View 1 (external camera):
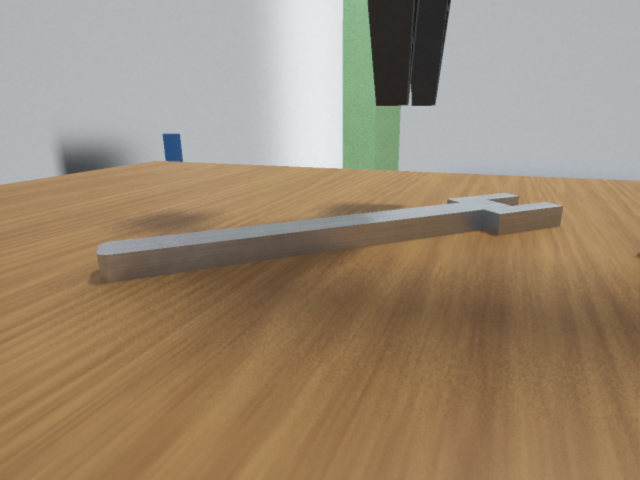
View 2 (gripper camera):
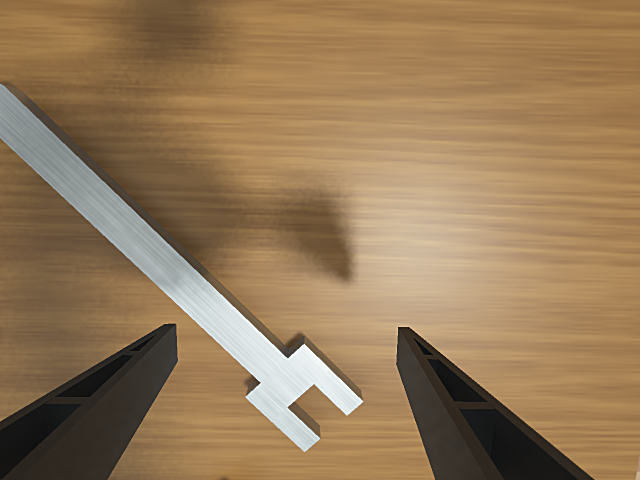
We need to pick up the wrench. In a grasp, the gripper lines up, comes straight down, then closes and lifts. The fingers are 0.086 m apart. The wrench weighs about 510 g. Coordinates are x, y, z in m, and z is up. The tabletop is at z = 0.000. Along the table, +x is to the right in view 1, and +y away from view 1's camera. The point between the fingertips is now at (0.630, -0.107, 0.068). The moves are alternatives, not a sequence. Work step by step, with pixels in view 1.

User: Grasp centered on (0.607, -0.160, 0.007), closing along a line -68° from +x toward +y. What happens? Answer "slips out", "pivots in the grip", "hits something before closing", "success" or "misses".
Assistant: Open fingertips: (344, 211) and (429, 252)
Their height above the table: 0.007 m
Way in: clear.
The fingers overlap it by 0.005 m from their tips.
Width at the pads: 0.020 m
Once gripped, the pads press on it head-on.
Weight: about 510 g
Center of mass: (375, 227), 0.000 m horizontally from the middle of where it's gripped
The pads can hold that.
Answer: success

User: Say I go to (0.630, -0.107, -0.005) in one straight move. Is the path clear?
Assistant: Path of the gripper's tip: (410, 105) to (404, 223)
Height above the table: 0.068 m to -0.005 m
After 0.056 m, a finger hits the wrench at (376, 212).
Answer: No.
